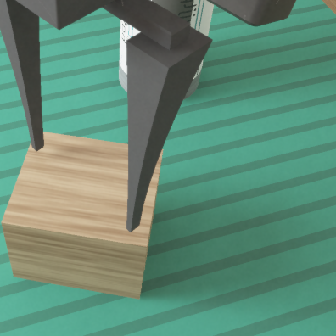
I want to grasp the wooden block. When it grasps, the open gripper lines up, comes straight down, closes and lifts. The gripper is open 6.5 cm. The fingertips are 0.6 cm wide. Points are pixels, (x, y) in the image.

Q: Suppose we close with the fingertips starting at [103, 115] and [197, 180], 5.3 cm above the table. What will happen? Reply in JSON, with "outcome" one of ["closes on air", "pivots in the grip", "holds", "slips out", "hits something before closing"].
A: {"outcome": "closes on air"}
